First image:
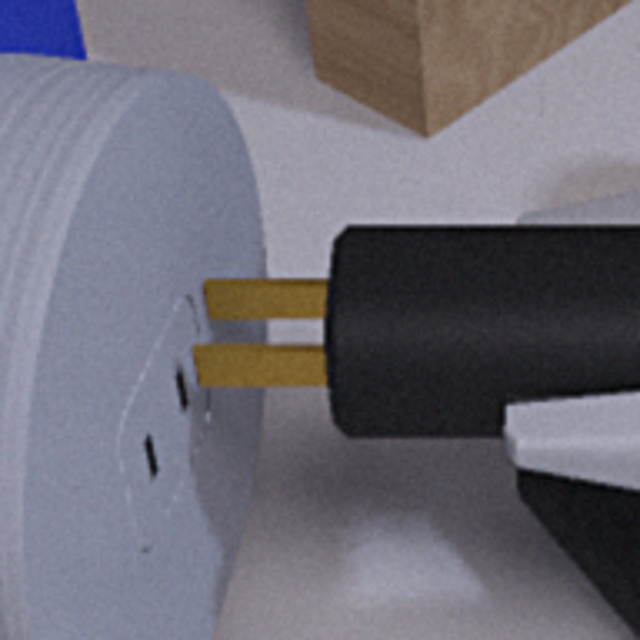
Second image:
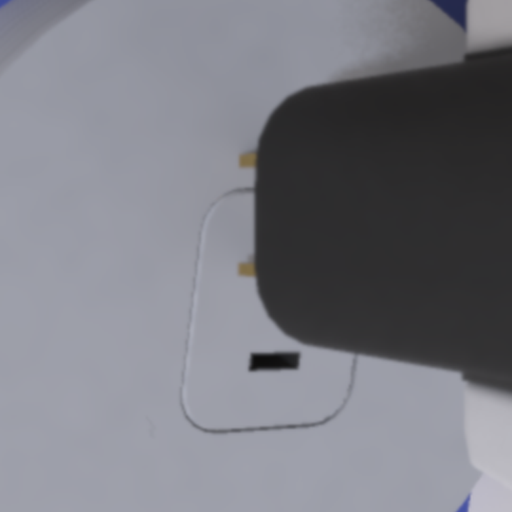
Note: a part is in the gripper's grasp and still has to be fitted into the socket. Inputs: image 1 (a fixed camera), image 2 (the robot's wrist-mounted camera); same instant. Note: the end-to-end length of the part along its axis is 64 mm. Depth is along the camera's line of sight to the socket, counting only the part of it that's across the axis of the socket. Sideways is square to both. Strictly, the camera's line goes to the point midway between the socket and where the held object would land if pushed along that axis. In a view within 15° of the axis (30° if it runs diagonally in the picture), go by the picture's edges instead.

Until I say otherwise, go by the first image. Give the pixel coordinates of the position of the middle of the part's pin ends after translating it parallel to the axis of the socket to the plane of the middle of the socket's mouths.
[189, 330]
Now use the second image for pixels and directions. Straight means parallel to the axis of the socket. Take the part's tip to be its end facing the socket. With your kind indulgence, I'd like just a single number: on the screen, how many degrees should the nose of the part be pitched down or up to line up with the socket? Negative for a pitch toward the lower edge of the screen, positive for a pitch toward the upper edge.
+10°
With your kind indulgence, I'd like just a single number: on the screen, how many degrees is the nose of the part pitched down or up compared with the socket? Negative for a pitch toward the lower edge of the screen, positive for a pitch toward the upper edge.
-10°
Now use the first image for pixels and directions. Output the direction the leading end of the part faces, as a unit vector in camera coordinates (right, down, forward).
[-1.00, 0.01, -0.03]
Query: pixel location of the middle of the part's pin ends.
[200, 332]
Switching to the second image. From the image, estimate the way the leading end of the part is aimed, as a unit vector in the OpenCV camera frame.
[-0.57, 0.00, 0.82]
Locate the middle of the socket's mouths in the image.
[281, 311]
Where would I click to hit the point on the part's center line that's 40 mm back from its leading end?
[469, 217]
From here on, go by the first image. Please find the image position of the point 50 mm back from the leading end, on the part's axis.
[574, 331]
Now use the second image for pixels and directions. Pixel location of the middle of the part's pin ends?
[260, 215]
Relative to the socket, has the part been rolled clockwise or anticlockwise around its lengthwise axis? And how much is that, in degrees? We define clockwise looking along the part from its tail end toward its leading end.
anticlockwise, 2°
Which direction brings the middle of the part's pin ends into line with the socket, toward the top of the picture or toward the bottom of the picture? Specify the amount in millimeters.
down, 9.4 mm
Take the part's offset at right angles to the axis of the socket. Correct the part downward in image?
Yes
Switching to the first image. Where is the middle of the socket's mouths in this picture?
[166, 422]
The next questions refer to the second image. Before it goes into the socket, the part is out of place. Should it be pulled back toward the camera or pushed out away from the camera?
Pushed out
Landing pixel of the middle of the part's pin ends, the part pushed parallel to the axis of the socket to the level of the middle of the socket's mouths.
[255, 213]
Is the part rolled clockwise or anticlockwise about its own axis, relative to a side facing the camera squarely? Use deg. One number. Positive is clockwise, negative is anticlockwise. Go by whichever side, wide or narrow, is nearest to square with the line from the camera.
0
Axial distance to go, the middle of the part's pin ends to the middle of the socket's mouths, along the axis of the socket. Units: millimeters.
1.5 mm
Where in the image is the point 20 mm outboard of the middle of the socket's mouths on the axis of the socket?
[367, 358]
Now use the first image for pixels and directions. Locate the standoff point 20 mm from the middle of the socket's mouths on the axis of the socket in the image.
[313, 442]
